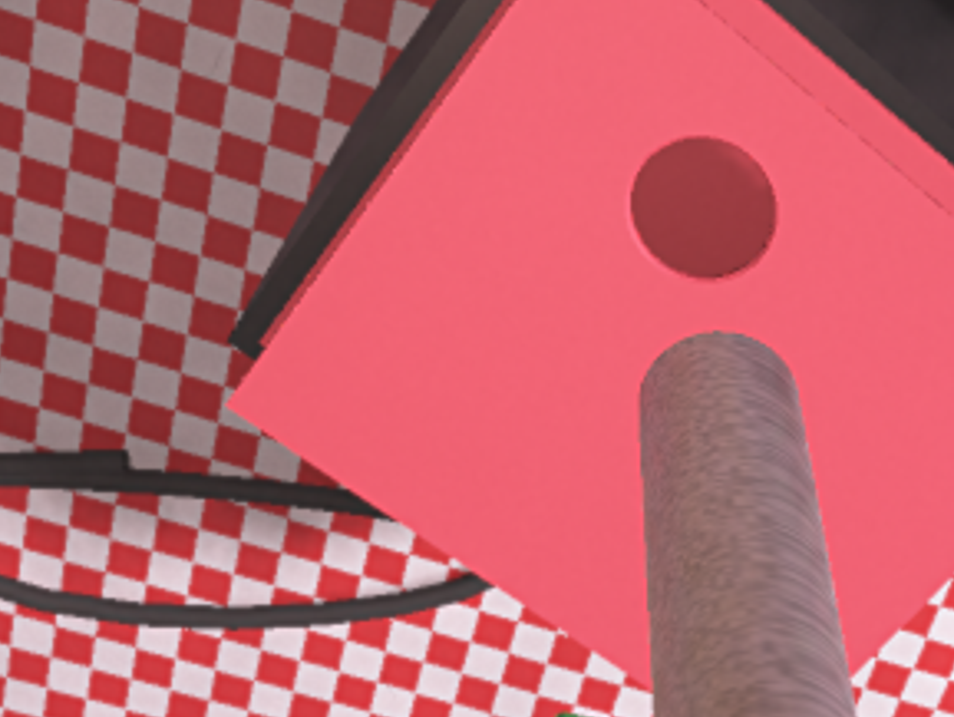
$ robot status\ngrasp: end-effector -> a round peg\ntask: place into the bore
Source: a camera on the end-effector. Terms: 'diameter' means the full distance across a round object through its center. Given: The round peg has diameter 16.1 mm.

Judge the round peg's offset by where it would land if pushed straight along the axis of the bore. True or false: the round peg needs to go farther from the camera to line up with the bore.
True
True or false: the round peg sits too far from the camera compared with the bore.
False
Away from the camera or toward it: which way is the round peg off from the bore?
toward
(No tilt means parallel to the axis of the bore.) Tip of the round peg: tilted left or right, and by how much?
Left by 5.9°
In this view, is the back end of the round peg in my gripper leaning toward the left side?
No
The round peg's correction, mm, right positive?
-4.7 mm
